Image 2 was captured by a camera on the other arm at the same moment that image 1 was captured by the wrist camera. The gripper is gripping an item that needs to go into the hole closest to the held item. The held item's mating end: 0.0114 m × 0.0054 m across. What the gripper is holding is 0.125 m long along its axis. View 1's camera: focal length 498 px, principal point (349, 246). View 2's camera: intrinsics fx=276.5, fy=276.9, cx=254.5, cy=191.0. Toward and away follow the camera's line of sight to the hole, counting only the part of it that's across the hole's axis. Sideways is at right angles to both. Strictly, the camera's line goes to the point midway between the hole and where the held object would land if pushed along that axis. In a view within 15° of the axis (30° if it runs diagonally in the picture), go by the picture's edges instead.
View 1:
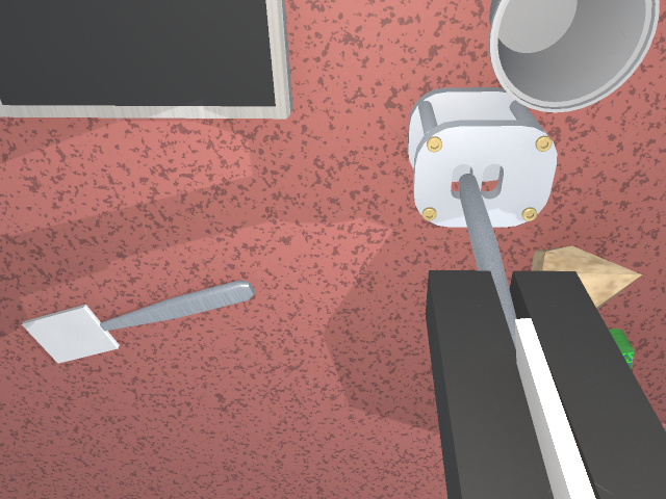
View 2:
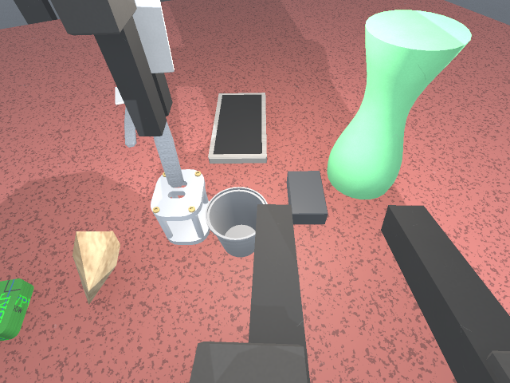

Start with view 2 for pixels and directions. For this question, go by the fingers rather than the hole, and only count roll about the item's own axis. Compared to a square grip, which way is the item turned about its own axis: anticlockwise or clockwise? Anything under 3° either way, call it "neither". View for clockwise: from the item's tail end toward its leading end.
Anticlockwise
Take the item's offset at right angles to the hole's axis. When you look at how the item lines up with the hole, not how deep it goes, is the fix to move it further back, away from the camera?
Yes
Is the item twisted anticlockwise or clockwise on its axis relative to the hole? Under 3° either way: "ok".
Anticlockwise
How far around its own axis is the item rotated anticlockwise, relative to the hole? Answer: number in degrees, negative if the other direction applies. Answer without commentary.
+10
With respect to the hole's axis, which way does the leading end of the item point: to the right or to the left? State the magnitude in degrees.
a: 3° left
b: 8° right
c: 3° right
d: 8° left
a
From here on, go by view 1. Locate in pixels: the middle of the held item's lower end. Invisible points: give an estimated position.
(466, 184)
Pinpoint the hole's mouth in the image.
(461, 181)
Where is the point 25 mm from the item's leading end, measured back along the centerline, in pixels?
(477, 221)
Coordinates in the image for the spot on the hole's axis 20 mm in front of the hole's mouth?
(471, 212)
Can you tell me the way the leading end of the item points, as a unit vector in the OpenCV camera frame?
[0.08, -0.52, 0.85]
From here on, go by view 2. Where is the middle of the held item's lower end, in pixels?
(177, 185)
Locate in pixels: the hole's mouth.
(178, 184)
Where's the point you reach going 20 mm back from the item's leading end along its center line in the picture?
(171, 166)
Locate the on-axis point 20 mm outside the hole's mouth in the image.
(171, 165)
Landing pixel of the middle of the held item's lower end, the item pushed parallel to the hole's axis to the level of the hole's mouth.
(177, 186)
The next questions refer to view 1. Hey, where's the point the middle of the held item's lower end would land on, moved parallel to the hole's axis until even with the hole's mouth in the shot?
(466, 184)
